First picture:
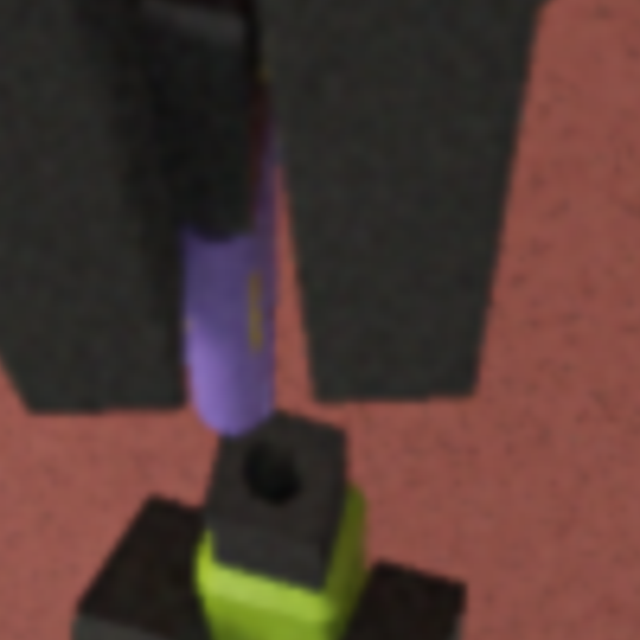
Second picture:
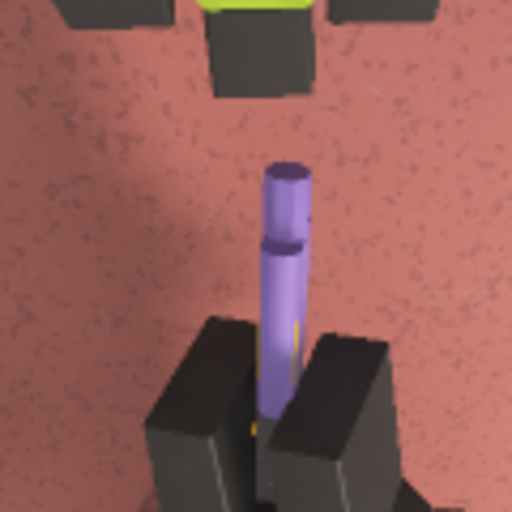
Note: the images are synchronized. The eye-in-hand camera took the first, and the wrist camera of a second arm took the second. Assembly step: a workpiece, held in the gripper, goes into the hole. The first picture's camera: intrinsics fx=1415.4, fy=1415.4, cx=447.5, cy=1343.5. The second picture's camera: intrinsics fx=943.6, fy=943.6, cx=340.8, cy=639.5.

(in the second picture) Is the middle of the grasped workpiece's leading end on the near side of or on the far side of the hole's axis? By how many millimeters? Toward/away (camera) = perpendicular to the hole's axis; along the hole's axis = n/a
near side, 0.8 mm
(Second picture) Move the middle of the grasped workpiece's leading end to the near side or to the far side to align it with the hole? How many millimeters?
far side, 0.8 mm
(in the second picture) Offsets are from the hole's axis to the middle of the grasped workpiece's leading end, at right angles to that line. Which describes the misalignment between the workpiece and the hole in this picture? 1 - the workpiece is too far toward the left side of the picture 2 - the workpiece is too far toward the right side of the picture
2
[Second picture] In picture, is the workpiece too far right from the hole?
Yes
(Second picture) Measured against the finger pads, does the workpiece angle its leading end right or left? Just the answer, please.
right
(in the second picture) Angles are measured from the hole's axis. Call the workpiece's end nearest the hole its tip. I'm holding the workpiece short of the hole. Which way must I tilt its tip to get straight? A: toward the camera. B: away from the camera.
A
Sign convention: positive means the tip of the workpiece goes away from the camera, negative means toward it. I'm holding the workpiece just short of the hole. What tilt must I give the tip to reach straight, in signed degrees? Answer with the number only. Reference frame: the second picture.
-6.9
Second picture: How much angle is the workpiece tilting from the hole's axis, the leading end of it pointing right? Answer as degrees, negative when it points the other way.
5.9
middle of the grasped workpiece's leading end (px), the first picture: (240, 390)
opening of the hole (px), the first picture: (274, 470)
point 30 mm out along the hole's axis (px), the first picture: (239, 171)
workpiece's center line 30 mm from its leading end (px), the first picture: (221, 107)
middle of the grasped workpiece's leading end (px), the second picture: (288, 171)
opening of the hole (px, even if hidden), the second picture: (265, 72)
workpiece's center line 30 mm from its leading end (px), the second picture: (280, 398)
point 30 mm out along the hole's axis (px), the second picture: (284, 316)
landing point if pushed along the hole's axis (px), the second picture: (282, 75)
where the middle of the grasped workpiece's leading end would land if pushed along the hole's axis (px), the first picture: (252, 472)
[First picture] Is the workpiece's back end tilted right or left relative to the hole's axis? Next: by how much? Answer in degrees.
right, 2.3°
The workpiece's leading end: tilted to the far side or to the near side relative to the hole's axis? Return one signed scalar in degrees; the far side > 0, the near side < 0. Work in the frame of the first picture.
8.8
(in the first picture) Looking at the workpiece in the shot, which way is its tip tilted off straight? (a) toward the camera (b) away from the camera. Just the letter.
b
